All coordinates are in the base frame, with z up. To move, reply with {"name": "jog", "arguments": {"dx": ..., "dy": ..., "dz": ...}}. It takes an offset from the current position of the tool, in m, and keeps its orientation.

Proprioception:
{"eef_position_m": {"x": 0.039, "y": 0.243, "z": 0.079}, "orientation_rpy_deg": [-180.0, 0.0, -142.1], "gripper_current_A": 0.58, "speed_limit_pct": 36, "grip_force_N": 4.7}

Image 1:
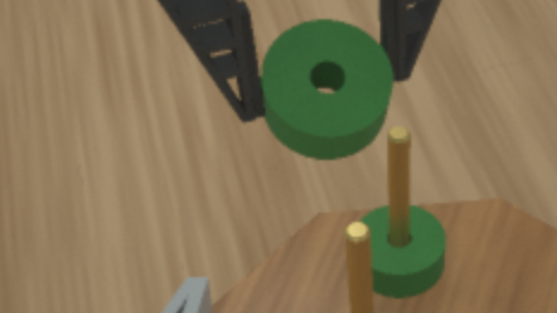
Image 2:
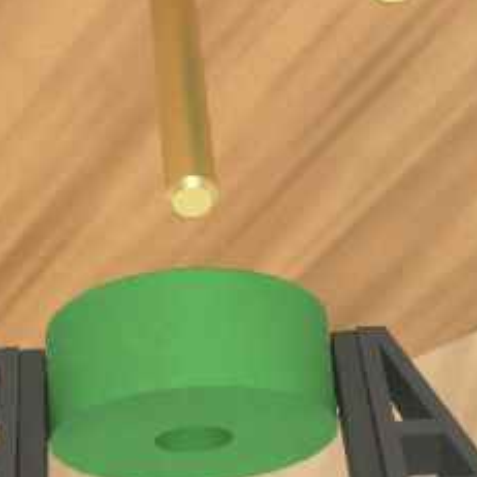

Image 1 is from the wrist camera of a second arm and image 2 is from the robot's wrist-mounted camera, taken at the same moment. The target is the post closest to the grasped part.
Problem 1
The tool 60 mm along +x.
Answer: {"name": "jog", "arguments": {"dx": 0.060, "dy": 0.000, "dz": 0.000}}
